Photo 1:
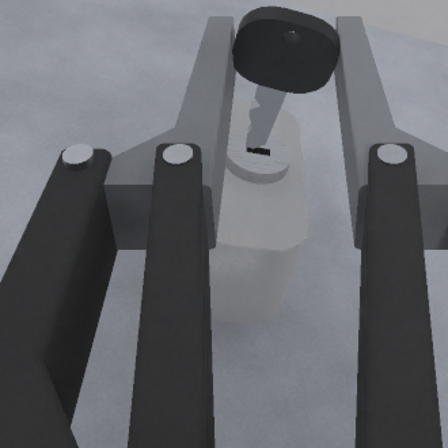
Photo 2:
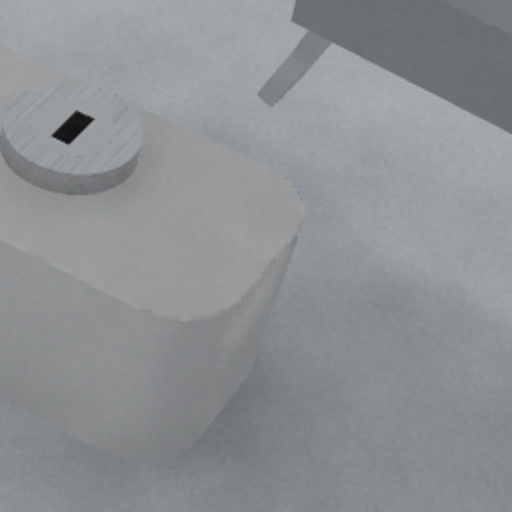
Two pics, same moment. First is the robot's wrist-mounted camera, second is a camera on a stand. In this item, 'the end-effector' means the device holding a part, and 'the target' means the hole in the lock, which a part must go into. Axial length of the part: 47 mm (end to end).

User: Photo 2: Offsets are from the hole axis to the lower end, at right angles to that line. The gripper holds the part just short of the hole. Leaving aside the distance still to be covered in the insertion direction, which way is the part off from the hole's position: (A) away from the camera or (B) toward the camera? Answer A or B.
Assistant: B
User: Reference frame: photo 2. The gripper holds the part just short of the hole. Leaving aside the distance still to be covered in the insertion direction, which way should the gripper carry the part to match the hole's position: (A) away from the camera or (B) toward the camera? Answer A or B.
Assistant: A
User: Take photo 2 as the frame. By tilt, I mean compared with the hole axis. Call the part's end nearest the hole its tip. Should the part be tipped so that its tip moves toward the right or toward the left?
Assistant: Its tip should move toward the right.
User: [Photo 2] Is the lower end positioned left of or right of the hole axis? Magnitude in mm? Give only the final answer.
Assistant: right, 25 mm
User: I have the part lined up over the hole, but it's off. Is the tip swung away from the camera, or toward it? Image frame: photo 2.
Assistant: Away from the camera.
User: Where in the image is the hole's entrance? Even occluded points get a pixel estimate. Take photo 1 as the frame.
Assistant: (258, 150)
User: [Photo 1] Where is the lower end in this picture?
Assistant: (250, 143)
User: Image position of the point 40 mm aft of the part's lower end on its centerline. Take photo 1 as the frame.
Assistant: (288, 42)
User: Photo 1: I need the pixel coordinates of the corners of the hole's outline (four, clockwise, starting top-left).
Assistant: (246, 145), (270, 149), (270, 156), (246, 152)
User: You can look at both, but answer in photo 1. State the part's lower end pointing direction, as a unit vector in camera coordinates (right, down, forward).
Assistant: [-0.24, 0.61, 0.76]
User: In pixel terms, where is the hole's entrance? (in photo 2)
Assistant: (72, 127)
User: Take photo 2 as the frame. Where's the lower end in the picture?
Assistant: (267, 97)
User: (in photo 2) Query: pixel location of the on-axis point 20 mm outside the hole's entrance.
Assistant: (94, 19)
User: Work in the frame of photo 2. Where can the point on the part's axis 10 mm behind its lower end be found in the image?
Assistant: (309, 49)
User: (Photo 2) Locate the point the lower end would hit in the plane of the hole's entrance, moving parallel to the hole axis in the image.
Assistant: (224, 238)
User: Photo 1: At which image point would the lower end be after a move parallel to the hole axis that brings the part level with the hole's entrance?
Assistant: (230, 215)
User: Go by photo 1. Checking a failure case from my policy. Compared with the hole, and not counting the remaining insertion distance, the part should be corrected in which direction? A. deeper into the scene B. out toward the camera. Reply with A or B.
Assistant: A
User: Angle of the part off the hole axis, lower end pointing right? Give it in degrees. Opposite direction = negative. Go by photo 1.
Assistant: -3
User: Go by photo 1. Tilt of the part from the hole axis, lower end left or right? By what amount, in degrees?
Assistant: left, 3°
